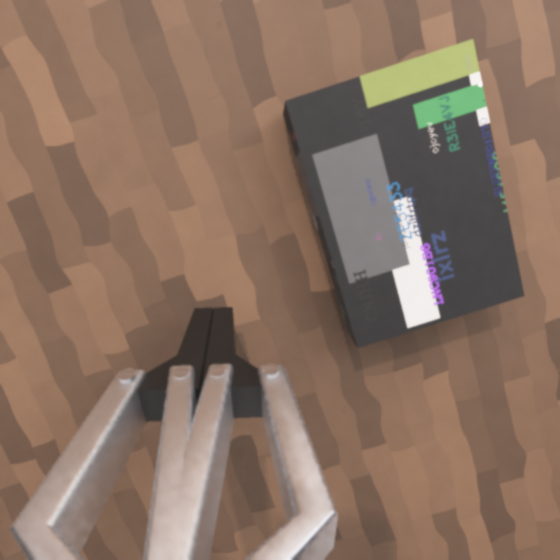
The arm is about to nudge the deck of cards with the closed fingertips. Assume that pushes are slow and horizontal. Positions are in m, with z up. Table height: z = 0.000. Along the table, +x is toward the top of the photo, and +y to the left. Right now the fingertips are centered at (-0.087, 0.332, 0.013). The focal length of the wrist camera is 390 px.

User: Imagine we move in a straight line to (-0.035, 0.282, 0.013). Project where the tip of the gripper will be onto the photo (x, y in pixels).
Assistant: (354, 178)

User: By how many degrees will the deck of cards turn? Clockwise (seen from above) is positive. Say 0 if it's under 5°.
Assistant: 14

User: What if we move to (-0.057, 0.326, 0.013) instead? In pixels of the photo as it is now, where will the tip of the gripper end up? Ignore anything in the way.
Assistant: (229, 241)
